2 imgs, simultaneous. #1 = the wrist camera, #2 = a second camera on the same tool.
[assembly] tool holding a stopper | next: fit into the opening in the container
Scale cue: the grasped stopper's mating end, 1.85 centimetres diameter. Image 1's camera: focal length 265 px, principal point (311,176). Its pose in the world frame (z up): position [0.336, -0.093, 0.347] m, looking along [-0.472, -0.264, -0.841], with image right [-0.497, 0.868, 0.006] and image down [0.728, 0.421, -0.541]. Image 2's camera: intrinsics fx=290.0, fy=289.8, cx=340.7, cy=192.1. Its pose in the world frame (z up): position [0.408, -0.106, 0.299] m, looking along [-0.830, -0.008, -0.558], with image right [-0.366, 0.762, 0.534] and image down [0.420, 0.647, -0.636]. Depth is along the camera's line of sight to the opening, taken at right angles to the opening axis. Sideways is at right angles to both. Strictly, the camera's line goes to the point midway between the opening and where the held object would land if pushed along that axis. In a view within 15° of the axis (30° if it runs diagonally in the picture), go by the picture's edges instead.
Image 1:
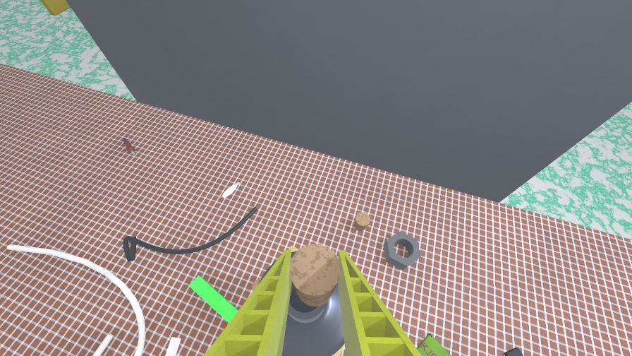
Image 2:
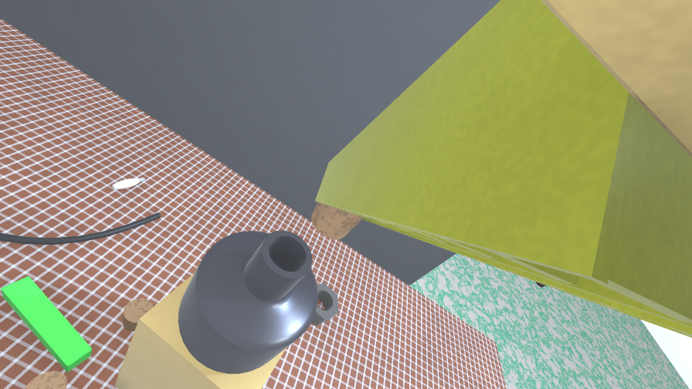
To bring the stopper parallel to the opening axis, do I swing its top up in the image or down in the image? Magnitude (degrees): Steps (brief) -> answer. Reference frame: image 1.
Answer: Lower end at (314,286)
20 mm back along its center line: (314,271)
If it were straight, that would be at (315,276)
The difference has a component of 5.6 px up in the image
At about 2.7 px/mm, that's 5.6 / 2.7 = 2.1 mm
Its top leans asin(2.1 / 20) = 6° that way, so its lower end points down in the image
So: down, 6°
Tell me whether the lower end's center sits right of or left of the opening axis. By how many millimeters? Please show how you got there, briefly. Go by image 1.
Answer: Lower end at (314,286), opening at (304,292)
Gap along the axis ≈ 28.8 mm
Pushed straight in, it lands at (313,296)
Its miss has a component of 8.9 px right
Scale that way ≈ 1.85 px/mm
Offset = 8.9 / 1.85 = 4.8 mm
So: right, 4.8 mm
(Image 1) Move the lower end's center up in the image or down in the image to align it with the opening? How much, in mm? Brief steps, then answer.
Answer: Lower end at (314,286), opening at (304,292)
Gap along the axis ≈ 28.8 mm
Pushed straight in, it lands at (313,296)
Its miss has a component of 4.0 px down in the image
Scale that way ≈ 2.01 px/mm
Offset = 4.0 / 2.01 = 2.0 mm
So: up, 2.0 mm
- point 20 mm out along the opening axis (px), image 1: (304,285)
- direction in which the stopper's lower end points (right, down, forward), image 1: [0.01, 0.63, 0.78]
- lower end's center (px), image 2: (328,224)
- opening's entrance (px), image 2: (288,253)
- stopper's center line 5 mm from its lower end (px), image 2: (334,216)
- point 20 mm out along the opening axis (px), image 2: (308,229)
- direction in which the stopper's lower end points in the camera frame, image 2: [-0.51, 0.71, 0.48]
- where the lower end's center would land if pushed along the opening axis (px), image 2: (297,259)
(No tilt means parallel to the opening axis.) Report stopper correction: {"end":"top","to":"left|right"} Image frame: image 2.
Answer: {"end":"top","to":"right"}
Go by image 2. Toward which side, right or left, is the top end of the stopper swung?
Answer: left
